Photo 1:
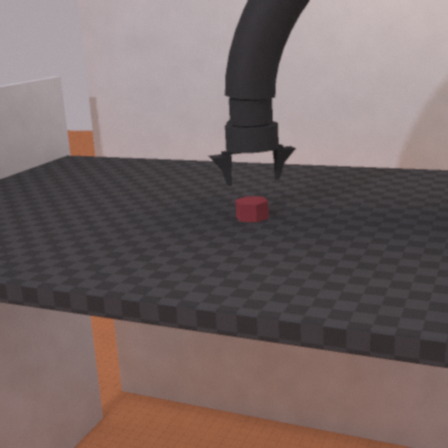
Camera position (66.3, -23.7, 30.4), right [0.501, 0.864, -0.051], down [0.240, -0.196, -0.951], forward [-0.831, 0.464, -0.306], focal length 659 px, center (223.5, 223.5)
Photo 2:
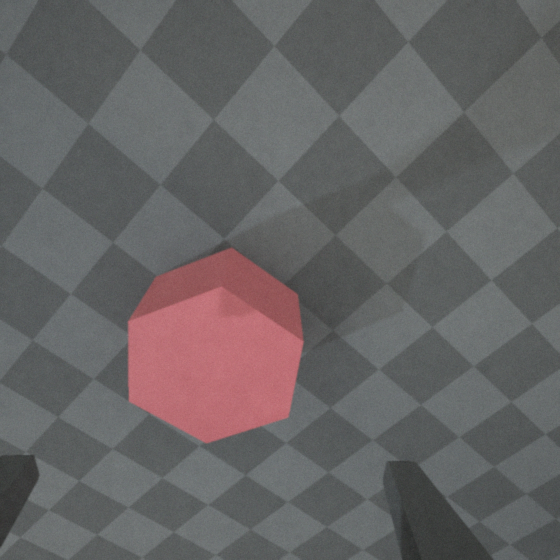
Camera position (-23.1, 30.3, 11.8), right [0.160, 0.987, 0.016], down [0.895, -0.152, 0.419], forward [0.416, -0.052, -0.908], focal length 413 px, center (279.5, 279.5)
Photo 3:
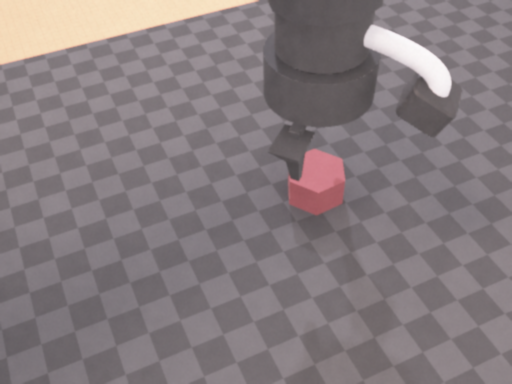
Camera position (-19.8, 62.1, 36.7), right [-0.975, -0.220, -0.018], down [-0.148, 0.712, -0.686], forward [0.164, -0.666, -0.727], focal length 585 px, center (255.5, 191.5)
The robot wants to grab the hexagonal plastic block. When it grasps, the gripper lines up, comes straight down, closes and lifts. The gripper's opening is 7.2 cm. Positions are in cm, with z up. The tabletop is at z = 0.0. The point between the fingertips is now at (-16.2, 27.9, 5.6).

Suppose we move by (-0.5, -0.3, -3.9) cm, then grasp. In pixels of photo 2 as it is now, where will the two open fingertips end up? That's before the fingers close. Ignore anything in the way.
(90, 341) and (341, 347)

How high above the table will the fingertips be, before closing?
1.8 cm

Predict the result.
It's held firmly, and lifts cleanly.
